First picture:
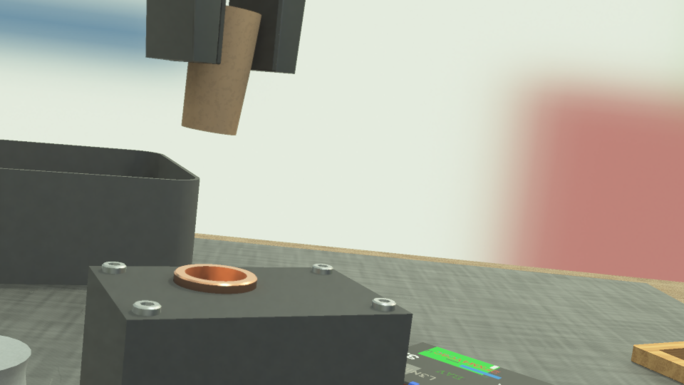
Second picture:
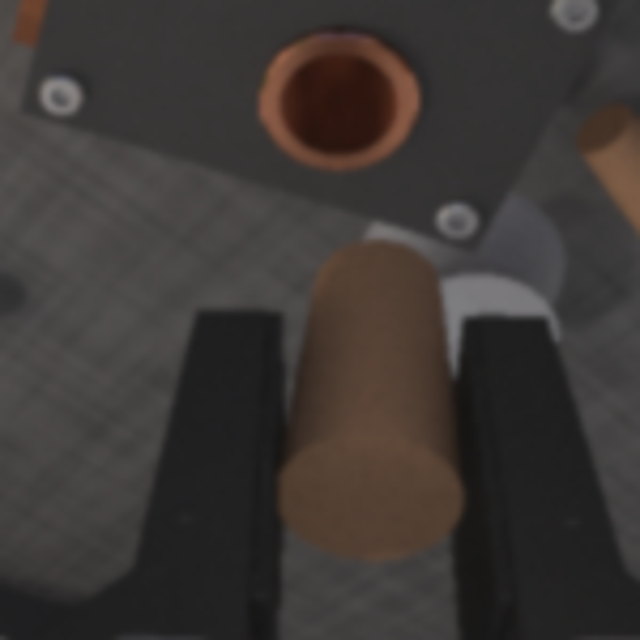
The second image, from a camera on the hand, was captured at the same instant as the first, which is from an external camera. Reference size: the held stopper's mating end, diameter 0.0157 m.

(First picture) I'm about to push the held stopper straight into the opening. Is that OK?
Not yet. Tilt the held stopper's rear end 4 degrees left, pivoting on its tip. Shift the held stopper 5.4 mm right. Then guide it straight in.
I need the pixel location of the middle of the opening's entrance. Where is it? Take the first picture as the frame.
[216, 273]
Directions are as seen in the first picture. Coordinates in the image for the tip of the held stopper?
[208, 130]
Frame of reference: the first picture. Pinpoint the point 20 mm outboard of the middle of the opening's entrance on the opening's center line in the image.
[223, 198]
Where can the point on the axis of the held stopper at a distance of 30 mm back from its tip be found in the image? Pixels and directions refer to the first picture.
[228, 12]
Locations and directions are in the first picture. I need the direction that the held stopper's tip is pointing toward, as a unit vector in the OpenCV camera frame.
[-0.18, 0.98, 0.11]
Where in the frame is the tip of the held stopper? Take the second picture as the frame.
[378, 292]
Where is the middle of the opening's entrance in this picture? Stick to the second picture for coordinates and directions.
[339, 105]
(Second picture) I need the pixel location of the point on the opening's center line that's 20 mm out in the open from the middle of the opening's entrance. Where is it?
[339, 183]
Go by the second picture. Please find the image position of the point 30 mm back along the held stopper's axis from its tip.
[369, 493]
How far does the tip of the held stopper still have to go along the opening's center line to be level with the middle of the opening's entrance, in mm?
37.1 mm
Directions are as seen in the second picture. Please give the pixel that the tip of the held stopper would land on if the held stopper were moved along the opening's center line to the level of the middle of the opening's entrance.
[369, 126]
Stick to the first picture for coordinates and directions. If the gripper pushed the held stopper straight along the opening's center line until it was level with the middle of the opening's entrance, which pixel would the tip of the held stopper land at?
[195, 272]
